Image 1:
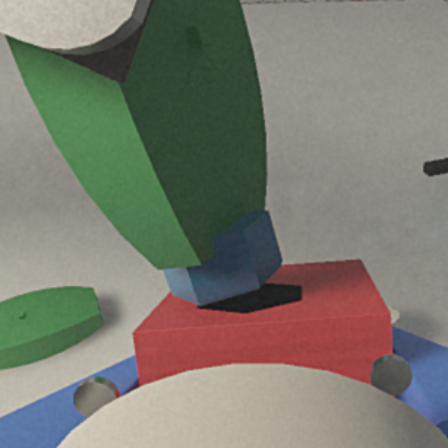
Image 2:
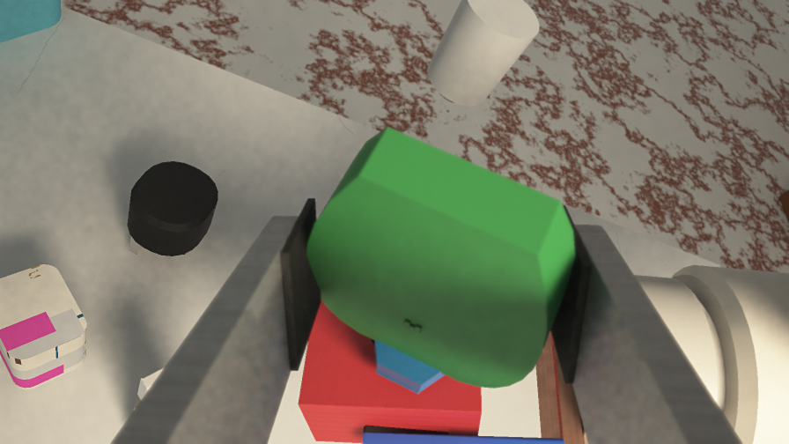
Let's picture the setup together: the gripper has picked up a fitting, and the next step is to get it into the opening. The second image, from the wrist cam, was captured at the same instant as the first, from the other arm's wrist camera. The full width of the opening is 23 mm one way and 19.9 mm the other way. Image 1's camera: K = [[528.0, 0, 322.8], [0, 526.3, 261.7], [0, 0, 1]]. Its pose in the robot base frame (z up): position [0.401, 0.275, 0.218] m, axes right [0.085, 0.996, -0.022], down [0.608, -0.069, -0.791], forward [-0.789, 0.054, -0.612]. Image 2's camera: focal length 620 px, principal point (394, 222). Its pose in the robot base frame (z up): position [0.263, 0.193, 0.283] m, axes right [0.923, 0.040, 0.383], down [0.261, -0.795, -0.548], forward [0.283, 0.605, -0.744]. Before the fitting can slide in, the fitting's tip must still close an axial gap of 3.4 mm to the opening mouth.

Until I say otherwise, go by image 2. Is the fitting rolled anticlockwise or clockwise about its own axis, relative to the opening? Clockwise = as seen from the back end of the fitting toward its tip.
clockwise

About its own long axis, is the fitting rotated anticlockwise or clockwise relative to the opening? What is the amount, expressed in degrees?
clockwise, 22.0 deg

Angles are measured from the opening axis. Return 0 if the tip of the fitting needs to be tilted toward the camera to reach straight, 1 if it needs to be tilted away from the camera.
0

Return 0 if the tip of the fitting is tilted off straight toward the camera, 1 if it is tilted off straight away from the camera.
1
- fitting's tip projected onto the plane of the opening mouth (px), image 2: (413, 355)
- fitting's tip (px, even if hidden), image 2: (413, 349)
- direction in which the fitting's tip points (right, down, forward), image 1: [0.23, 0.92, 0.32]
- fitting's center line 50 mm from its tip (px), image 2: (434, 276)
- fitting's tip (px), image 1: (229, 281)
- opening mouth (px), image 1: (251, 296)

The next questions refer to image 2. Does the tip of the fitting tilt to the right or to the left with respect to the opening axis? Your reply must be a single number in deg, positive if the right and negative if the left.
-5.3
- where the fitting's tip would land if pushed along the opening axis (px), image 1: (230, 297)
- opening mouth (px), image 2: (414, 340)
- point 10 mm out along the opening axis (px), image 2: (413, 322)
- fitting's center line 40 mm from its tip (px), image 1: (161, 71)

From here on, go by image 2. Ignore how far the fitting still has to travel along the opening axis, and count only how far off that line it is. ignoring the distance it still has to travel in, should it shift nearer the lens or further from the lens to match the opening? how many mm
further from the lens, 4.1 mm

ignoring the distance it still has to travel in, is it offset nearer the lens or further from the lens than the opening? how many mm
nearer the lens, 4.1 mm

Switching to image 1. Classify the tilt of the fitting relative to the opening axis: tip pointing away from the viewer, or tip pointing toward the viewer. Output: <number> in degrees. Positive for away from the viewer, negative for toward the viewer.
5.1

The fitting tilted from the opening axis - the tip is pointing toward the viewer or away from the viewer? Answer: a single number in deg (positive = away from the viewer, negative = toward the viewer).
5.1
